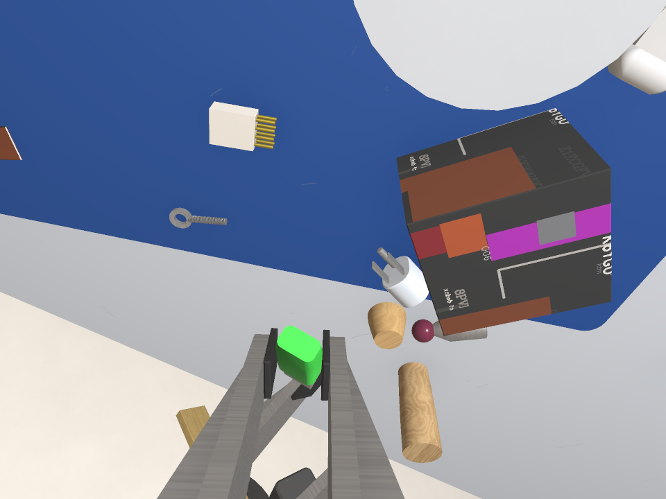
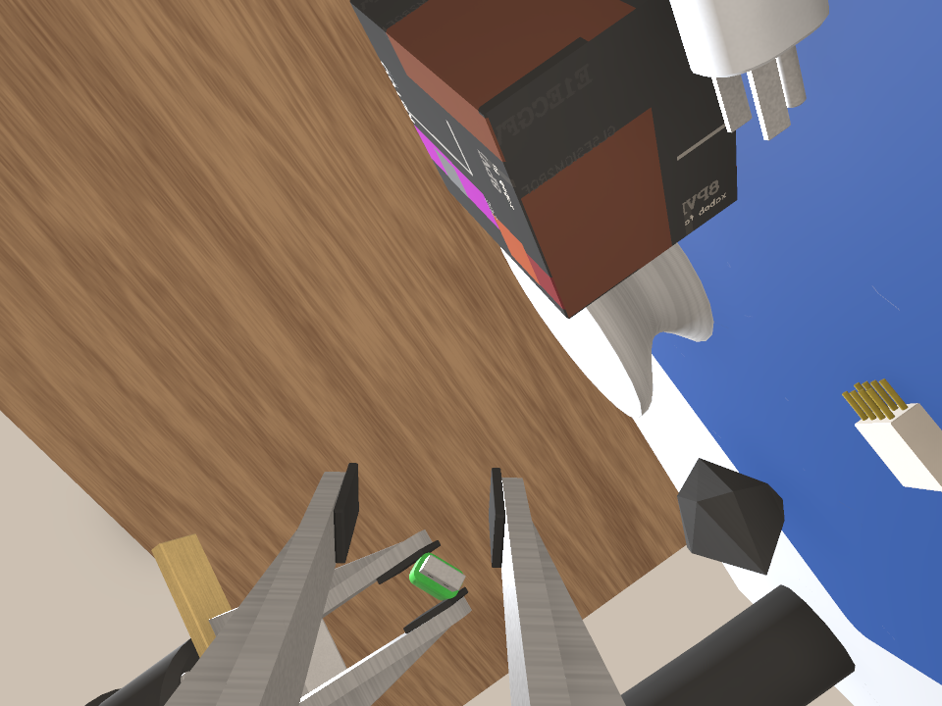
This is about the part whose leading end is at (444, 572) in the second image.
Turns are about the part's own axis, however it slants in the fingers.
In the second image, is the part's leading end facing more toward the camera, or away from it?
Toward

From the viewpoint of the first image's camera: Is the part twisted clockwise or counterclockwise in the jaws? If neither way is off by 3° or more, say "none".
Clockwise

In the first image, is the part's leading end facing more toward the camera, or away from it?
Away
